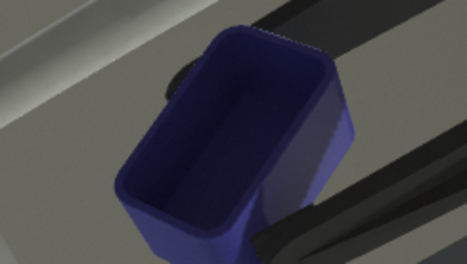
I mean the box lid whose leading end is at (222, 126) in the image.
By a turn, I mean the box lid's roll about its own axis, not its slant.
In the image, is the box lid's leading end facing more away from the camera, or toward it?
Toward
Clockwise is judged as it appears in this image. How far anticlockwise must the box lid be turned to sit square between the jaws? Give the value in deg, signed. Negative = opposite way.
-31
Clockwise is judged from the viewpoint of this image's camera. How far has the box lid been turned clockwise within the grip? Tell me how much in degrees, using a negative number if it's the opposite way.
-31
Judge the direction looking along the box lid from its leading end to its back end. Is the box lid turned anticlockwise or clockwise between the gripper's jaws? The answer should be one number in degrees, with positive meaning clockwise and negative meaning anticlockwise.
-31
